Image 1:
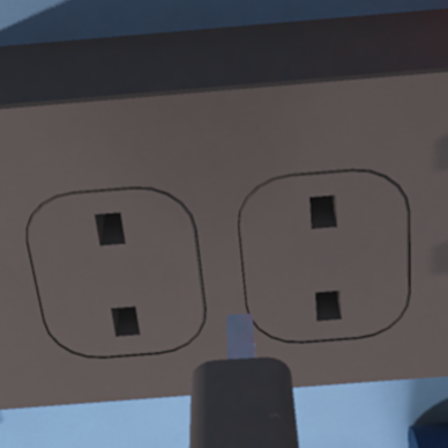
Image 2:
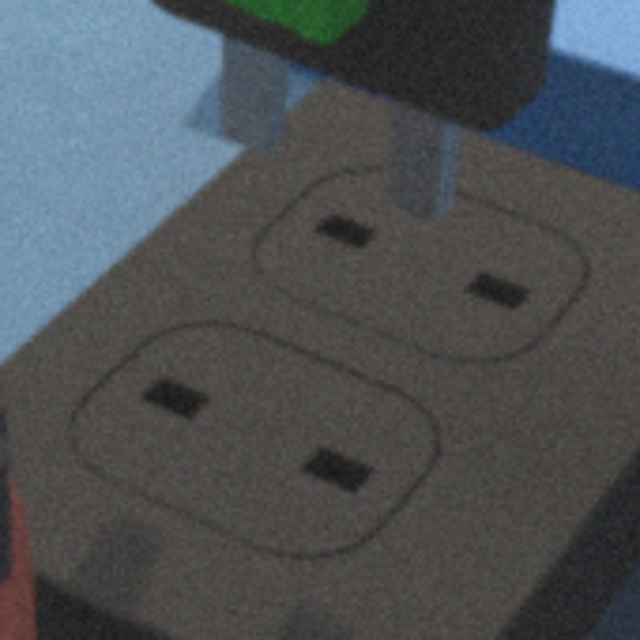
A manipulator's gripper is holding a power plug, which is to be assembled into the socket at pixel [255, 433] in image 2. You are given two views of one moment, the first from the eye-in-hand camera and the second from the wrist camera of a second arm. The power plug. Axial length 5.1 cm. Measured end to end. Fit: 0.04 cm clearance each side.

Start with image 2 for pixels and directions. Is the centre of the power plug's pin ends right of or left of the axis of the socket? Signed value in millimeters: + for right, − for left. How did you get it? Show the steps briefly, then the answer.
Tip at (333, 173), socket at (255, 433)
Gap along the axis ≈ 26.5 mm
Pushed straight in, it lands at (321, 354)
Its miss has a component of 61.5 px right
Scale that way ≈ 8.5 px/mm
Offset = 61.5 / 8.5 = 7.2 mm
Answer: 7.2
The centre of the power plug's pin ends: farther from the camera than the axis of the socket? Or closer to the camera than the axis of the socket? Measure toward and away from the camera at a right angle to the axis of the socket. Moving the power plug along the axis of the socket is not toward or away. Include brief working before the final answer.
Image 2: tip at (333, 173), socket at (255, 433)
Image 1: tip at (244, 380), socket at (326, 260)
Let g be the gap along the axis, d the offset away from image 2's camera, and s the offset to the right in image 2
s ≈ 7.2 mm
In image 2 it looks 29.5 mm out along the axis: 0.74 g + 0.67 d - 0.01 s = 29.5
In image 1 it looks -16.5 mm across the axis (right is positive): -0.92 d - 0.4 s = -16.5
Solving: g = 26.6 mm, d = 14.8 mm
Answer: Farther
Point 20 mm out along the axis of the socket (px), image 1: (340, 338)
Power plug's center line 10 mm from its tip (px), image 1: (246, 431)
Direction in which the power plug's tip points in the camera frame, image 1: [-0.01, -0.39, 0.92]
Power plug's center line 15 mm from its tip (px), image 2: (341, 59)
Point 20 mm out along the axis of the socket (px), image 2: (261, 297)
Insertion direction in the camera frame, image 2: [-0.05, 0.76, 0.65]
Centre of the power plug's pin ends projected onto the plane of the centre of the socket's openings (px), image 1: (239, 271)
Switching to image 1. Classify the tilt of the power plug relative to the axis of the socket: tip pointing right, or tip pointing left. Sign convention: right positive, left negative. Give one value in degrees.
0
